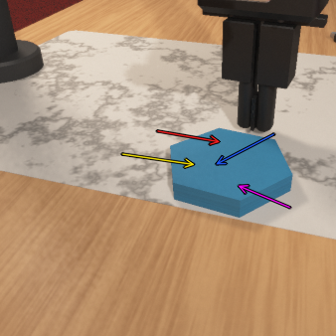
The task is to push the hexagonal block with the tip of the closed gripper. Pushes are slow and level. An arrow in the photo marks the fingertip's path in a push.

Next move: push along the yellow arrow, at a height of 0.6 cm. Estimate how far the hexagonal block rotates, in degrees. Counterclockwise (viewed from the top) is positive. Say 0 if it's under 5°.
0
